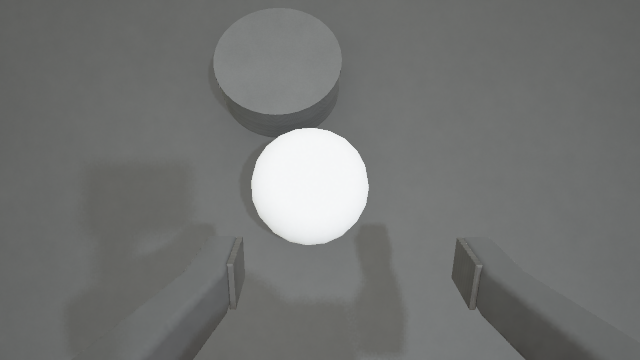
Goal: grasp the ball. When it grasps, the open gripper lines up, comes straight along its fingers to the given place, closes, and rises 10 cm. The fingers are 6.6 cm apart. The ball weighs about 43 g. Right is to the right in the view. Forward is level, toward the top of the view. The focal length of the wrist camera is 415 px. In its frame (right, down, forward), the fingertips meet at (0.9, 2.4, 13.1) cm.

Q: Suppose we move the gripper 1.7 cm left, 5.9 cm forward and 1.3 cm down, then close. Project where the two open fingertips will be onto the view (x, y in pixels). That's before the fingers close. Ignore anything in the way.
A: (217, 112) and (384, 114)

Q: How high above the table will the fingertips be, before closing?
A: 5.5 cm

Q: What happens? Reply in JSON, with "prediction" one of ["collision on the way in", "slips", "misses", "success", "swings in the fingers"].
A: {"prediction": "misses"}

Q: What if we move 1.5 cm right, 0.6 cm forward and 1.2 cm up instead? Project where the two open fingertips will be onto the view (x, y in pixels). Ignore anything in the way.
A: (289, 230) and (514, 231)

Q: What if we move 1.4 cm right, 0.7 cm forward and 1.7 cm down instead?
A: (290, 245) and (473, 246)

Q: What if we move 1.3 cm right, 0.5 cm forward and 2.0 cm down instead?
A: (290, 254) and (471, 255)

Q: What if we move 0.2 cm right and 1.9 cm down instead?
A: (257, 266) and (441, 267)
